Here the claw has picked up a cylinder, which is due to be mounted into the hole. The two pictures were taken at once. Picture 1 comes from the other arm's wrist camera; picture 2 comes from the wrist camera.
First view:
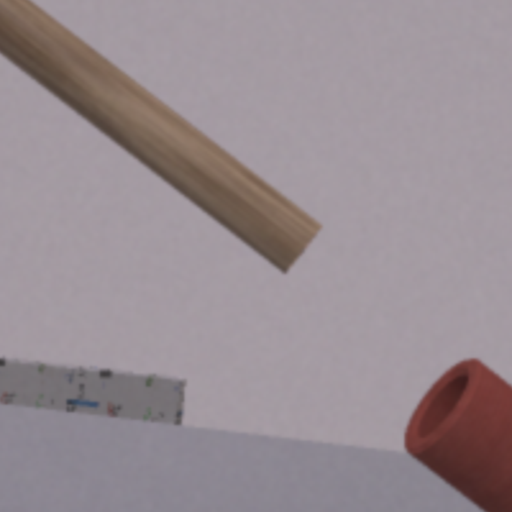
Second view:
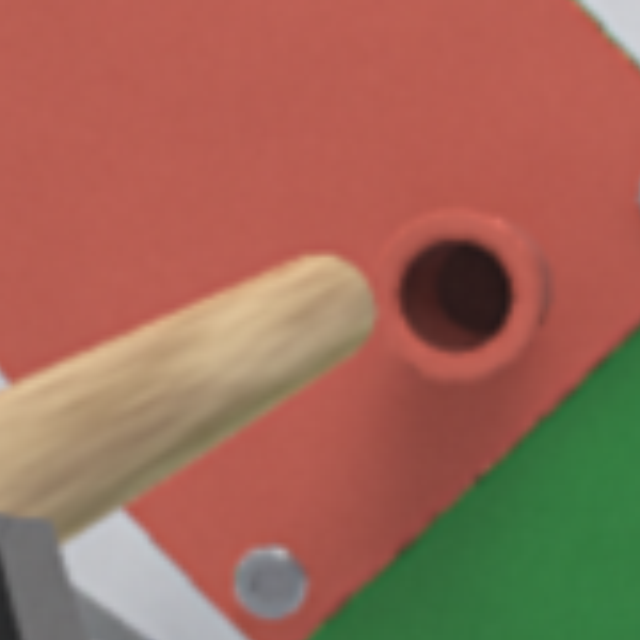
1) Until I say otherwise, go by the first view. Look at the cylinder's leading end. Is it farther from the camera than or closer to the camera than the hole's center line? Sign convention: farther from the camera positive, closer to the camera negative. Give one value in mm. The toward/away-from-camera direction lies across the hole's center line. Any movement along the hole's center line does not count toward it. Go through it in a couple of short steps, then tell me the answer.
Leading end at [303, 250], hole at [439, 403]
Gap along the axis ≈ 19.0 mm
Pushed straight in, it lands at [449, 364]
Its miss has a component of 15.6 px farther from the camera
Scale that way ≈ 3.2 px/mm
Offset = 15.6 / 3.2 = 4.9 mm
Answer: 4.9
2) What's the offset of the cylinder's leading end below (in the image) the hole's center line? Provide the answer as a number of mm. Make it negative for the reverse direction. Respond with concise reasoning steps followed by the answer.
Leading end at [303, 250], hole at [439, 403]
Gap along the axis ≈ 19.0 mm
Pushed straight in, it lands at [449, 364]
Its miss has a component of 36.2 px up in the image
Scale that way ≈ 10.12 px/mm
Offset = 36.2 / 10.12 = 3.6 mm
Answer: -3.6
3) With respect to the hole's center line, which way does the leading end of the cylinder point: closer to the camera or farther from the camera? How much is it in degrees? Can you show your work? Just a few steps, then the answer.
If it were straight, the cylinder would be seen about 81° from end-on
It's seen about 92° from end-on
Its tail end leans 92 - 81 = 11° farther from the camera, so its leading end points closer to the camera
Answer: closer, 11°
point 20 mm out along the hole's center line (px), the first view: [278, 277]
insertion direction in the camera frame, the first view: [0.77, 0.61, 0.15]
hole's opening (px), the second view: [455, 296]
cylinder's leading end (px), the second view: [322, 309]
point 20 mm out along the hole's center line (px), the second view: [429, 306]
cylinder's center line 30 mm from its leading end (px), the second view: [113, 422]
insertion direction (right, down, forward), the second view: [0.01, 0.15, 0.99]
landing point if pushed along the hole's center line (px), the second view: [363, 300]
